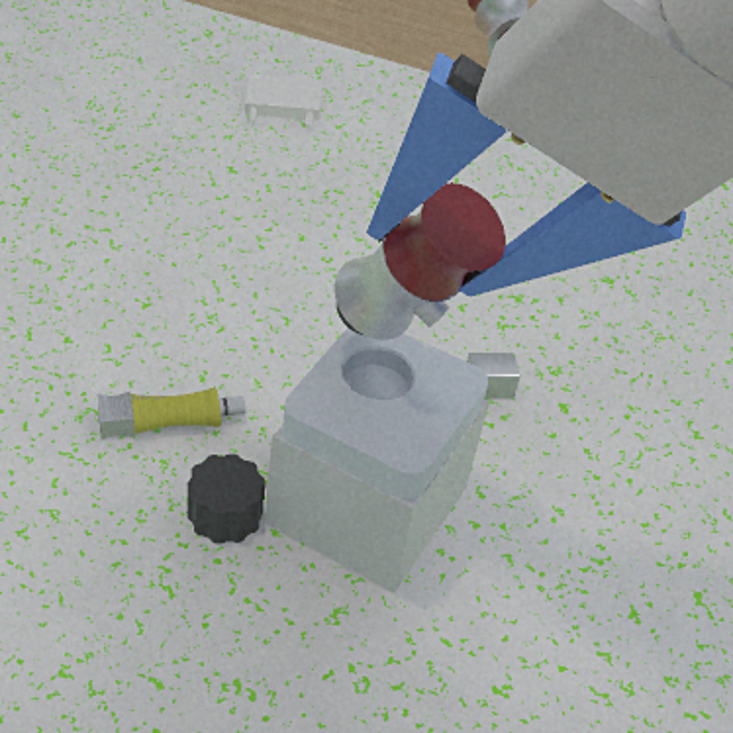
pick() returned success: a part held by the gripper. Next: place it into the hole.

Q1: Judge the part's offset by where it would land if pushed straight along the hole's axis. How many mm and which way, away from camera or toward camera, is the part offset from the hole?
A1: 12 mm away from the camera.
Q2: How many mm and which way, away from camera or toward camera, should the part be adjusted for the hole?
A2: 12 mm toward the camera.
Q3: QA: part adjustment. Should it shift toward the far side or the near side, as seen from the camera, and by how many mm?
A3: Near side, 12 mm
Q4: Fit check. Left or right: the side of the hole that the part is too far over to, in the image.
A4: Left
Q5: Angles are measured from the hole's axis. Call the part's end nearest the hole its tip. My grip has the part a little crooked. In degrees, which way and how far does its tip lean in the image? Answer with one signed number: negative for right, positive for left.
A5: 25°
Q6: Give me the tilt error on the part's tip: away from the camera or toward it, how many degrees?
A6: Away from the camera, 16°
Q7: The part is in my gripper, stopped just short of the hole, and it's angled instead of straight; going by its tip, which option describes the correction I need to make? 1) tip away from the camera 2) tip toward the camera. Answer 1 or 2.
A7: 2
